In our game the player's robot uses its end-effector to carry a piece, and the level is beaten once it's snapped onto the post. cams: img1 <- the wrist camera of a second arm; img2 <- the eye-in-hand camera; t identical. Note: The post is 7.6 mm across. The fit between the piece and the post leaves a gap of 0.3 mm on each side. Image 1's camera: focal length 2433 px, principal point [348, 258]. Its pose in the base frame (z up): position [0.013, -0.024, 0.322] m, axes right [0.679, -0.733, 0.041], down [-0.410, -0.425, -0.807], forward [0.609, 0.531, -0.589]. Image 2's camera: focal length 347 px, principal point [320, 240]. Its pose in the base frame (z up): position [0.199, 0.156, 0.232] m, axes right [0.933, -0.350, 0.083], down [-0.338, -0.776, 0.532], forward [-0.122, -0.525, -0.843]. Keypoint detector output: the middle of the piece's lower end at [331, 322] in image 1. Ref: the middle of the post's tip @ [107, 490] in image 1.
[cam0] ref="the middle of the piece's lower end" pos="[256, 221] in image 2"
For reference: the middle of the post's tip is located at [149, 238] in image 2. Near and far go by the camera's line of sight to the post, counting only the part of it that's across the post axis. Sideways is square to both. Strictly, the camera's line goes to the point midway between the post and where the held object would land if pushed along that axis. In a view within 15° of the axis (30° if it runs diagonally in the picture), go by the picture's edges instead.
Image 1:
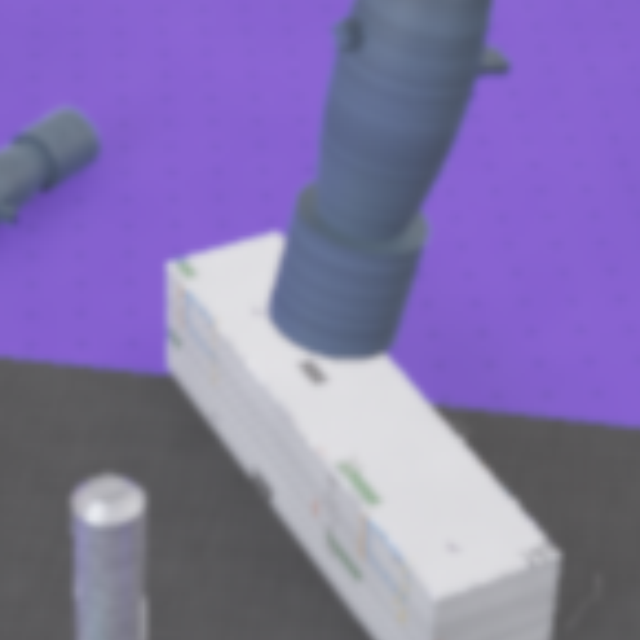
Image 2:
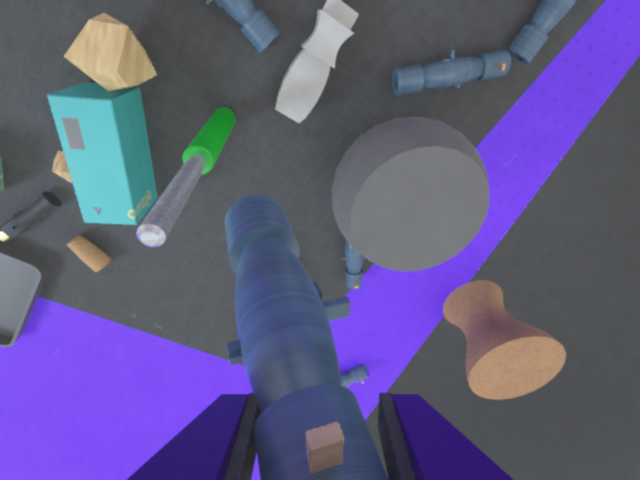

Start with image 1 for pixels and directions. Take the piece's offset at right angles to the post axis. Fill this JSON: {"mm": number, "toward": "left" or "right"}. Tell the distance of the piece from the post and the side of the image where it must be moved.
{"mm": 24, "toward": "left"}
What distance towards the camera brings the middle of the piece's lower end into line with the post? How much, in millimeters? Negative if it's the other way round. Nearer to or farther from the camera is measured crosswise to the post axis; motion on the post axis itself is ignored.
20
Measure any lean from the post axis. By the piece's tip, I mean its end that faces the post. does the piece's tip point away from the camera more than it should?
no
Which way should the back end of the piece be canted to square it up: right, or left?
It should be canted left.
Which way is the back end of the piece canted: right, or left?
It's canted right.
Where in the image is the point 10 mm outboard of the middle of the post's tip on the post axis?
[106, 418]
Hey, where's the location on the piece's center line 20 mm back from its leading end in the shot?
[374, 176]
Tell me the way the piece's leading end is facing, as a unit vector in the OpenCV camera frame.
[-0.24, 0.81, 0.53]
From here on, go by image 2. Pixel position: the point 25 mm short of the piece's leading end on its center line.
[273, 287]
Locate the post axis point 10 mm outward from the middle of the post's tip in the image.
[136, 259]
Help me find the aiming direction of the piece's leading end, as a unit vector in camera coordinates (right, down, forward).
[-0.28, -0.55, 0.79]
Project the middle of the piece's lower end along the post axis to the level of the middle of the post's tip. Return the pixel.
[258, 207]
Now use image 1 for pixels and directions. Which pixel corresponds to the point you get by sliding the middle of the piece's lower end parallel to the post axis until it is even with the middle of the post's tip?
[328, 375]
